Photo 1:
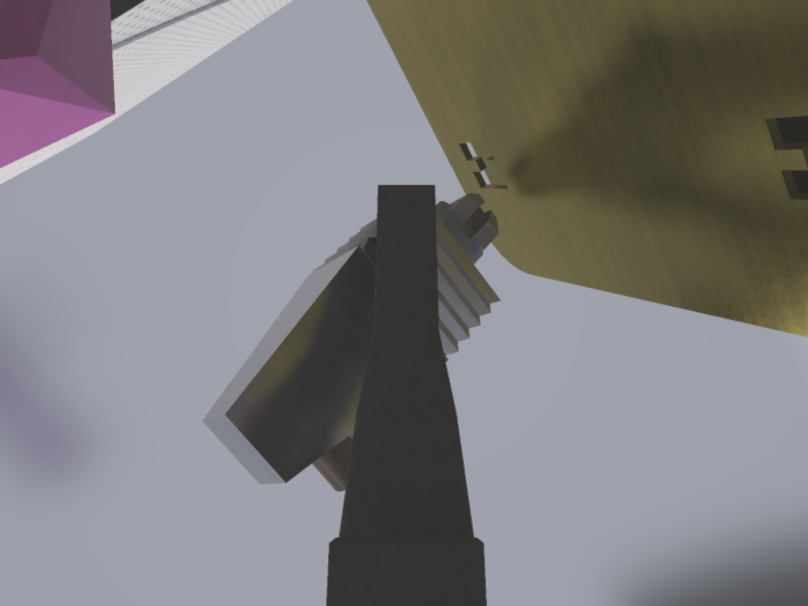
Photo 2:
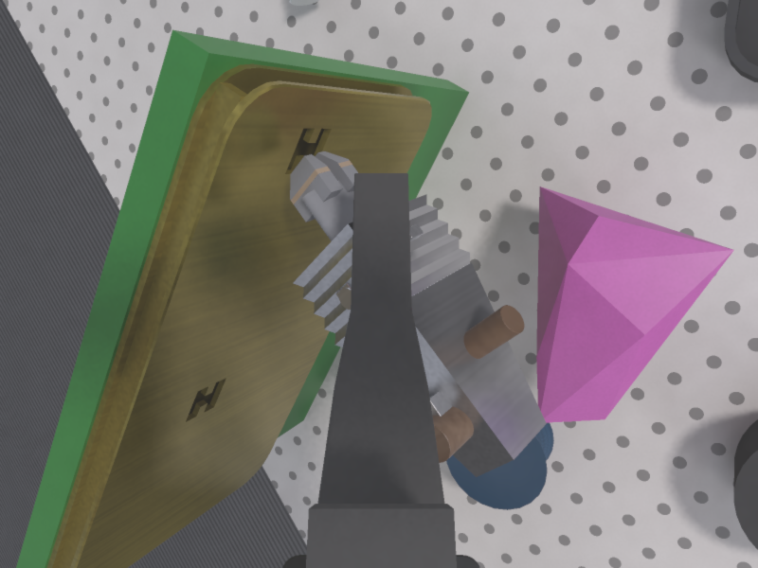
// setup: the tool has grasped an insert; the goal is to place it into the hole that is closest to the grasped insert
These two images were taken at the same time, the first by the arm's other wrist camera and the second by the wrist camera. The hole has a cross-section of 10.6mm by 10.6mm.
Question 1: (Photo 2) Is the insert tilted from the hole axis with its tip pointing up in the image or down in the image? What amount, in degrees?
20° up
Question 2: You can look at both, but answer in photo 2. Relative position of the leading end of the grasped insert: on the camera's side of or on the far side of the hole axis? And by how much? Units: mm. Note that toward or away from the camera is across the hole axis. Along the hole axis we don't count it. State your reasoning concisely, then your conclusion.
Photo 2: tip at [307, 162], hole at [308, 151]
Photo 1: tip at [478, 210], hole at [483, 165]
Let g be the gap along the axis, d the offset away from photo 2's camera, and s the offset downward in photo 2
s ≈ 2.1 mm
In photo 2 it looks 1.0 mm out along the axis: 0.87 g + 0.48 d = 1.0
In photo 1 it looks 6.9 mm across the axis (down is positive): -0.81 d + 0.59 s = 6.9
Solving: g = 5.0 mm, d = -7.0 mm
Answer: 7.0 mm to the camera's side
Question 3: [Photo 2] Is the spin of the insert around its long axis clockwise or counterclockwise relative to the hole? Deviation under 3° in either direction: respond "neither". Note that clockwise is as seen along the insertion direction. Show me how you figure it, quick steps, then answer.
Across its tip, its midline runs from [300, 171] to [314, 153]
Matched to the hole, that would run from [298, 172] to [316, 153]
So it's rolled about 12° counterclockwise
Answer: counterclockwise
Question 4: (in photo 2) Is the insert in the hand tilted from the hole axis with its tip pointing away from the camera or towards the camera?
towards
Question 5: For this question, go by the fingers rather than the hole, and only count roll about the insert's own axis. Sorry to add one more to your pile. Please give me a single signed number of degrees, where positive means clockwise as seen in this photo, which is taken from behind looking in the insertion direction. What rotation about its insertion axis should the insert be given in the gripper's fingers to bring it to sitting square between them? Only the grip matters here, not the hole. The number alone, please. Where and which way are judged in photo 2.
-32
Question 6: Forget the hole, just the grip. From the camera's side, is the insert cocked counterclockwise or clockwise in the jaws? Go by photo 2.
clockwise
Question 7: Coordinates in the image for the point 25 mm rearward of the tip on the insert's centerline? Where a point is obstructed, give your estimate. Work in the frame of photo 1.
[408, 282]
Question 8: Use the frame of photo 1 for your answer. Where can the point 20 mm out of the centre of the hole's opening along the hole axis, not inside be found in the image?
[405, 220]
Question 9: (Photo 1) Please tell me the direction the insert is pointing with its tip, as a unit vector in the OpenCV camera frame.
[0.57, -0.60, 0.56]
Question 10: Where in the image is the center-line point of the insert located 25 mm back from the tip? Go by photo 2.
[379, 263]
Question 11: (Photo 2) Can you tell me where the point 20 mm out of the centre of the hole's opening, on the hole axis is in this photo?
[382, 199]
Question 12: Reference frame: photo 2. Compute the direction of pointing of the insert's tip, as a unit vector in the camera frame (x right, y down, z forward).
[-0.57, -0.81, 0.13]
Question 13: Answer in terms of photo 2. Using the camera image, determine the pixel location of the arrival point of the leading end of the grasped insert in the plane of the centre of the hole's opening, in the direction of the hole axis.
[288, 150]
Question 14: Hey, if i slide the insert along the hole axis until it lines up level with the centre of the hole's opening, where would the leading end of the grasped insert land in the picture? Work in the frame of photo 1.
[497, 197]
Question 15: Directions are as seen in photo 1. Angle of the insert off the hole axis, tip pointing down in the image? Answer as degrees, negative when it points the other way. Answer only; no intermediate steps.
-7
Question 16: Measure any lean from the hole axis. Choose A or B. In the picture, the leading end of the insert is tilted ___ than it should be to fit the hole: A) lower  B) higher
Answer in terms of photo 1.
B
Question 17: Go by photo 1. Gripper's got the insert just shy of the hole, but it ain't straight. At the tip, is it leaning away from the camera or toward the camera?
Away
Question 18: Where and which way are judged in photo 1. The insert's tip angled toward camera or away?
away
